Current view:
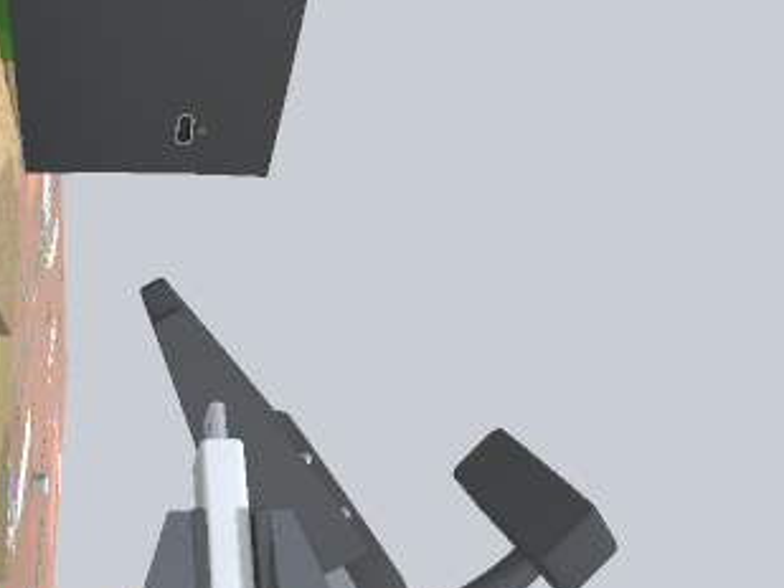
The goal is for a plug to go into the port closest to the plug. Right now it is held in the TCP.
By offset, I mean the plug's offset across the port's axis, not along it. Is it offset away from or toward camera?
Toward

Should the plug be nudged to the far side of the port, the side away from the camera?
Yes
